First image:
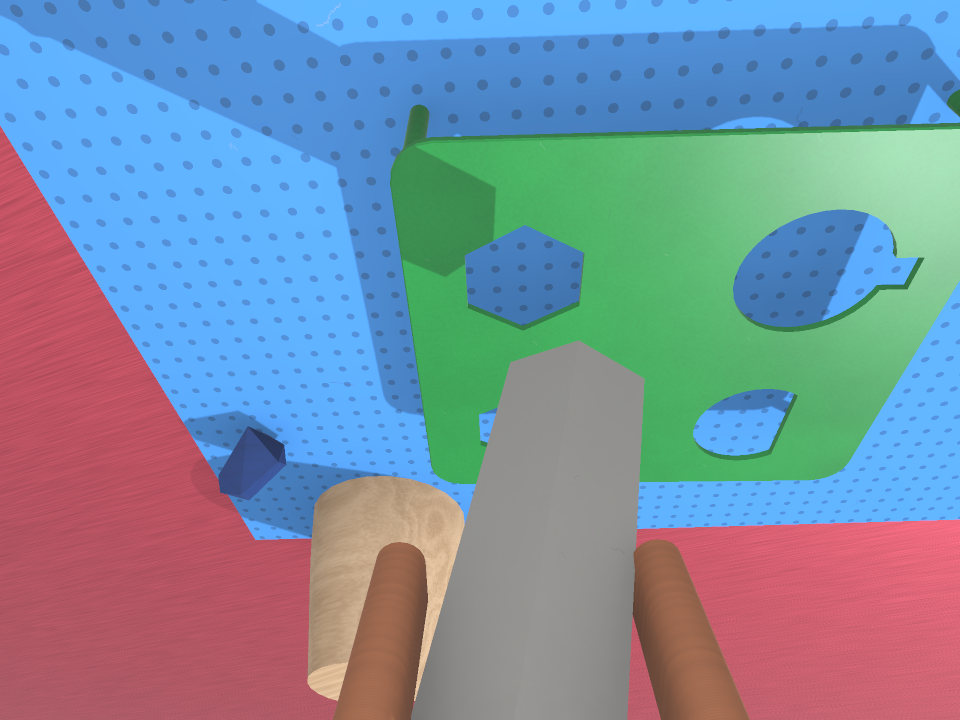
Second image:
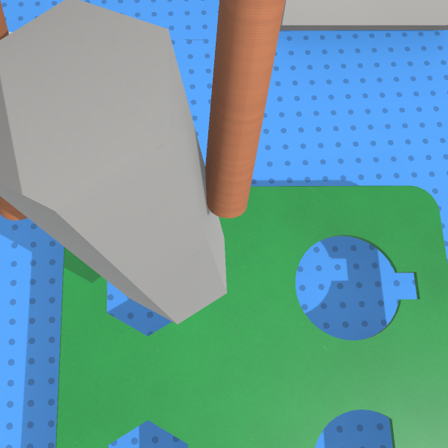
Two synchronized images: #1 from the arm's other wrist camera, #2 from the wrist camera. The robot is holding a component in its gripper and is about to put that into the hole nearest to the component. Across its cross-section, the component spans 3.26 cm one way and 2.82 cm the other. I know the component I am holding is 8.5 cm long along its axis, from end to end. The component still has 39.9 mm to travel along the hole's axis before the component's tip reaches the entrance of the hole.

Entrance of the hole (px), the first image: x=523, y=281
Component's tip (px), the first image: x=573, y=397
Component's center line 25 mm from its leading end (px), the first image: x=559, y=487
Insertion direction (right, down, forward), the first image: [0.01, -0.71, 0.70]
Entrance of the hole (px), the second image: x=147, y=288
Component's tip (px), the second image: x=176, y=268
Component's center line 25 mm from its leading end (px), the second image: x=158, y=240
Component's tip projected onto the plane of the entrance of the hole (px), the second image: x=173, y=289
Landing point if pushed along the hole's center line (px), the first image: x=560, y=283
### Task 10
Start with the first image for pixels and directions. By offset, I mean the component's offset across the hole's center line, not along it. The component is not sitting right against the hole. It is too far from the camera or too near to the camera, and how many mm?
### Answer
Too far from the camera, by 2 mm.
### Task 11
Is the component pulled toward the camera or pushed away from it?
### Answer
pushed
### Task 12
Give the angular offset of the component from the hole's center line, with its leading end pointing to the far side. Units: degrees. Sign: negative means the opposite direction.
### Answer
5.5
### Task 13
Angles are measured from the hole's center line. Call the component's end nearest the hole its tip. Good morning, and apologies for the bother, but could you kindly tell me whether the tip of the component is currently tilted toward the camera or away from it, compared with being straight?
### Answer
Away
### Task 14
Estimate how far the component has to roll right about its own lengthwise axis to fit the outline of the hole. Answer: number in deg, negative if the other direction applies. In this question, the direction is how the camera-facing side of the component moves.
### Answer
0.2
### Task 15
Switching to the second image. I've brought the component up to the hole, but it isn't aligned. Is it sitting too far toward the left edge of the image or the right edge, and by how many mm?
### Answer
The right edge, 9 mm
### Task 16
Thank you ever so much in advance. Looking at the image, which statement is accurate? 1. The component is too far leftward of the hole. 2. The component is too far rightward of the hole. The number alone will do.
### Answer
2
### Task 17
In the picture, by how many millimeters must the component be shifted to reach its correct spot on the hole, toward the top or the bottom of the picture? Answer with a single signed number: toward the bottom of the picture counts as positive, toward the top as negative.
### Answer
-1 mm
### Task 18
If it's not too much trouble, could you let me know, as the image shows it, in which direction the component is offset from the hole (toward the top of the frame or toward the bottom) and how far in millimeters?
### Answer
Toward the bottom of the frame, 1 mm
